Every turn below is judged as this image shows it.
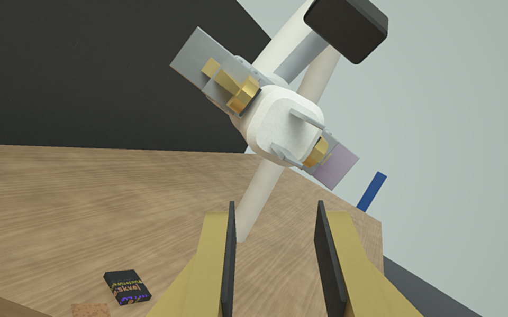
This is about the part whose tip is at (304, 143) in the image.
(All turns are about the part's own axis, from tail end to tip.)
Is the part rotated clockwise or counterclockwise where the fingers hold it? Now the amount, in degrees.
Counterclockwise, 10°
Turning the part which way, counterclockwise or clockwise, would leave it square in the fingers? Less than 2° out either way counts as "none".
Clockwise
